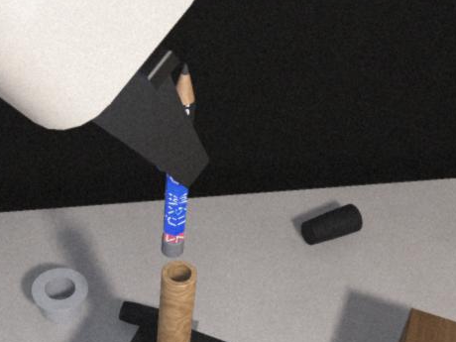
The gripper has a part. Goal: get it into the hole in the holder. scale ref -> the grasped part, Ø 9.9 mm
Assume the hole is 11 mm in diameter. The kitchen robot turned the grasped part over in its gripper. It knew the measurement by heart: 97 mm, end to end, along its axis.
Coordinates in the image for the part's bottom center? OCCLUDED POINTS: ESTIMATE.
(172, 251)

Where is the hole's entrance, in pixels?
(179, 272)

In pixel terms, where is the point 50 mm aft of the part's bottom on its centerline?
(178, 164)

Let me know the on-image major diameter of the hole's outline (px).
25 px

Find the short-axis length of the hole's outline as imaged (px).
18 px

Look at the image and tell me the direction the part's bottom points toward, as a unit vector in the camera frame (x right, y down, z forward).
[-0.09, 0.76, 0.65]

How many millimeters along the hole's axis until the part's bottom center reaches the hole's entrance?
10 mm

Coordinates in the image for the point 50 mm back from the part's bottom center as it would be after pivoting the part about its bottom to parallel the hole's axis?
(178, 163)

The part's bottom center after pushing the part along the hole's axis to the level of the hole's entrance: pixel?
(171, 266)

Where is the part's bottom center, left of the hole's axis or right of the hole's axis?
left

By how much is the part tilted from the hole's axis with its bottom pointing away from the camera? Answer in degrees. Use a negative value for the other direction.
1

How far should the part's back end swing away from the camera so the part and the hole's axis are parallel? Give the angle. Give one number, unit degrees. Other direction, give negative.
1

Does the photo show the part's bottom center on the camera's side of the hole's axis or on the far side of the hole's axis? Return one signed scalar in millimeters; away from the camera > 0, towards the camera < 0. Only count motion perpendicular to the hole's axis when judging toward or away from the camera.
4

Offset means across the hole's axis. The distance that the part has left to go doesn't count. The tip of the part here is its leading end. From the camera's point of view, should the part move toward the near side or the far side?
Toward the near side.
